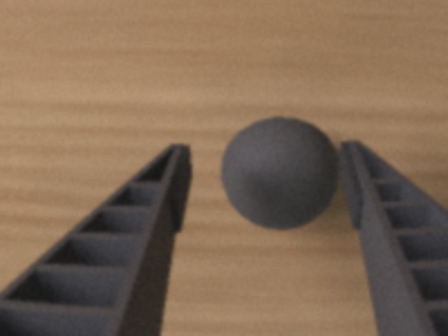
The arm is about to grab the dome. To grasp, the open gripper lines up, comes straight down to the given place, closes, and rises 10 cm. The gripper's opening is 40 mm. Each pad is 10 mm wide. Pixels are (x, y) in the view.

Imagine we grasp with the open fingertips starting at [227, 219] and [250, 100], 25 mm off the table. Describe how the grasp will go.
The fingers miss it, and close on air.
